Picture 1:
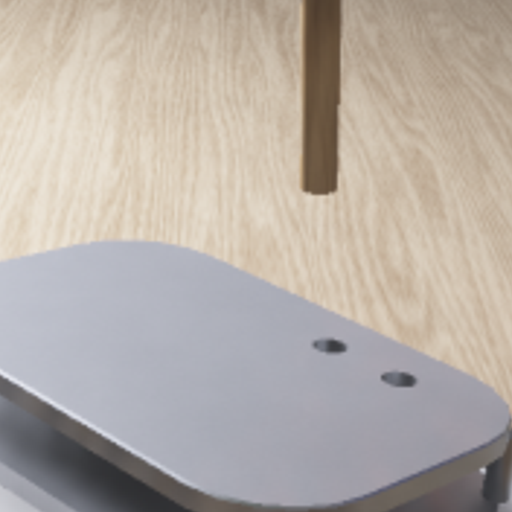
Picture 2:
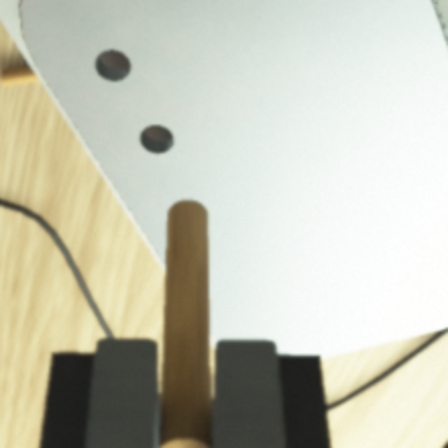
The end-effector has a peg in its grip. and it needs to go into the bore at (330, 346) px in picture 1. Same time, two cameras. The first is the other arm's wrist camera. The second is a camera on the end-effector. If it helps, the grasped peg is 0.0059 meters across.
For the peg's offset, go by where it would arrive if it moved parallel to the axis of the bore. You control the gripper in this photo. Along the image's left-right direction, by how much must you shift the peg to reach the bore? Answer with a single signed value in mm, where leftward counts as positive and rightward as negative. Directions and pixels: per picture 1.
-4.6 mm
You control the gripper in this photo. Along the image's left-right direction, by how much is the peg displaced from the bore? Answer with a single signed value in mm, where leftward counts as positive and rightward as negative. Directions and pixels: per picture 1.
+4.6 mm
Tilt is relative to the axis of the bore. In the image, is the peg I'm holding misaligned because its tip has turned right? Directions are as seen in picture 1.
Yes
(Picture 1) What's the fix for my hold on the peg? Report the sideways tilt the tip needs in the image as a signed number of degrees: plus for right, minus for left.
-5°
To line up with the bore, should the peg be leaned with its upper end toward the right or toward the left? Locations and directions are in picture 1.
Its upper end should be leaned toward the right.
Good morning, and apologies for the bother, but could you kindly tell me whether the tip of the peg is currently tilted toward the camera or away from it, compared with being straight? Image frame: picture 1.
Away
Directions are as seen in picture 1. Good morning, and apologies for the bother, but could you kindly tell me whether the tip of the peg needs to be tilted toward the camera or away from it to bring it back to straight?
Toward
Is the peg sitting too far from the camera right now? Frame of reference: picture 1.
No
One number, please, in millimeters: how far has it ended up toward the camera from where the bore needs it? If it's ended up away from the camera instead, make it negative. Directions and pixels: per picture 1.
+10.8 mm
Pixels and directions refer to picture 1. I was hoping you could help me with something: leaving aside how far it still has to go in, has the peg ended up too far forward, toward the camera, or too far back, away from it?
forward
